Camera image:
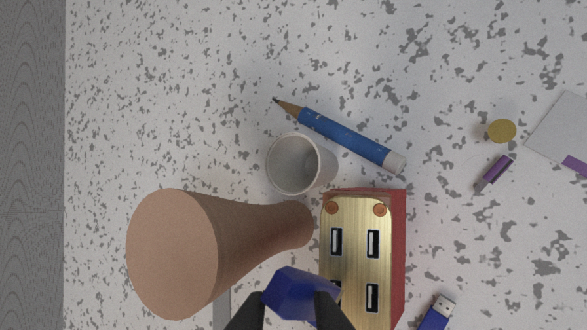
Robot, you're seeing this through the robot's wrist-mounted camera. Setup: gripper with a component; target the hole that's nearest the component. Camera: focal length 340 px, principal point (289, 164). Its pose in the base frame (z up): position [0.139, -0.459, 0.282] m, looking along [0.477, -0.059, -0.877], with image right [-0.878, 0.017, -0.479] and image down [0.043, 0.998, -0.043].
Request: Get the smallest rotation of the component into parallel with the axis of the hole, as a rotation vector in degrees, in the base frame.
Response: [-20, -16, -6]
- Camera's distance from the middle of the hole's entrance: 16.7 cm
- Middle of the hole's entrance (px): (335, 294)
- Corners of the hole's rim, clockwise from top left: (329, 279), (341, 280), (340, 309), (329, 307)
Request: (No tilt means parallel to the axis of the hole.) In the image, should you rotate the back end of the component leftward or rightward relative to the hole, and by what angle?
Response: Rightward, 20°
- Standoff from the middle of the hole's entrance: 0.81 cm
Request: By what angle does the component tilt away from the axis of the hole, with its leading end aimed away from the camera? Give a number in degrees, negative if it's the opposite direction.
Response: +17
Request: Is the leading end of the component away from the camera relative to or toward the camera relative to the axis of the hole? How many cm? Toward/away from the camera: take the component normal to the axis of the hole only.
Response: 0.00 cm
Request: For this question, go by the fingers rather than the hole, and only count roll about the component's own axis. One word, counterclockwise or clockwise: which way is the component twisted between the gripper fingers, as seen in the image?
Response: clockwise
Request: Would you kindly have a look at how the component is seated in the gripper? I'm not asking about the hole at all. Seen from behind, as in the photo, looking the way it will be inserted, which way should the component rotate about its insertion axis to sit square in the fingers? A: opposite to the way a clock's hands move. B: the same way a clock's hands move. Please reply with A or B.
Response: A
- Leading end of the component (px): (333, 300)
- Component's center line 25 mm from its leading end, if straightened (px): (328, 324)
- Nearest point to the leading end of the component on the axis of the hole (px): (333, 300)
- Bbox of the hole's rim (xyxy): [329, 279, 341, 309]
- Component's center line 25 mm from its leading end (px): (310, 296)
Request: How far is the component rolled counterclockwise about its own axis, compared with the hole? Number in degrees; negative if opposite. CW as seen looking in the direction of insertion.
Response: -25
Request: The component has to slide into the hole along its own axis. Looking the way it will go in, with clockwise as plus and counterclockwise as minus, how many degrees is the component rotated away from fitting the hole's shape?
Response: +25°
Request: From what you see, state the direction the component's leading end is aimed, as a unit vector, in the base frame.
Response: [0.00, 0.34, -0.94]
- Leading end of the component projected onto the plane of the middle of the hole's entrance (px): (335, 294)
